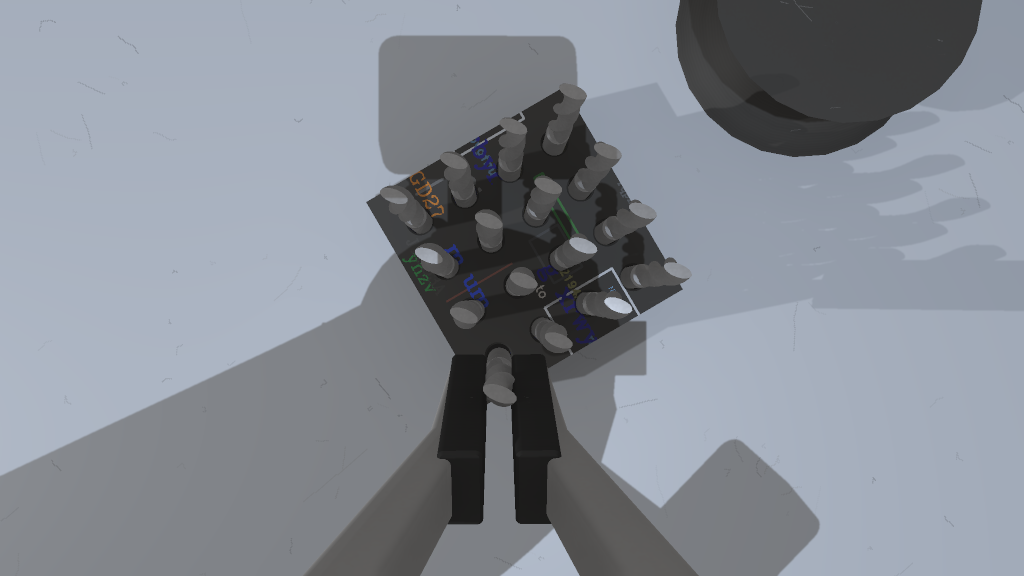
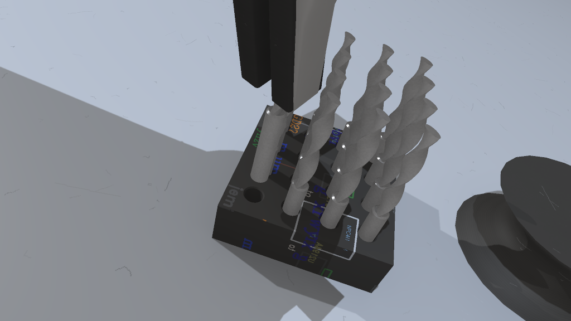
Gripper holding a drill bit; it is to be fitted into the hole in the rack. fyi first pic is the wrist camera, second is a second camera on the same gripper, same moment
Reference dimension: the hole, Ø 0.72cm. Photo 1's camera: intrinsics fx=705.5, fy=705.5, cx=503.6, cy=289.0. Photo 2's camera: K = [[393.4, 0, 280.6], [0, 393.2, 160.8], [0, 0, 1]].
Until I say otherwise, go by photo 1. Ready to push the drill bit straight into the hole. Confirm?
Yes. It's lined up and straight, so slide it straight in.
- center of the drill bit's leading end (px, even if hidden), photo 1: (499, 359)
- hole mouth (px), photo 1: (498, 356)
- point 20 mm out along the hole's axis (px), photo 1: (498, 362)
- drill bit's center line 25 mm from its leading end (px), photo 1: (499, 368)
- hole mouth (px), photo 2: (253, 194)
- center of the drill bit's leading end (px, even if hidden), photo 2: (258, 177)
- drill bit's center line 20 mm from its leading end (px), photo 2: (269, 136)
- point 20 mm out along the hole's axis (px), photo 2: (264, 157)
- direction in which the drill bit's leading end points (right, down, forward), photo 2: [-0.22, 0.70, 0.68]
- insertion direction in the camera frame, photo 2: [-0.22, 0.70, 0.68]
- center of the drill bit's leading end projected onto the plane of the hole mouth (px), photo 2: (254, 194)
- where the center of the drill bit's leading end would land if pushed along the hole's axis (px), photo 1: (499, 356)
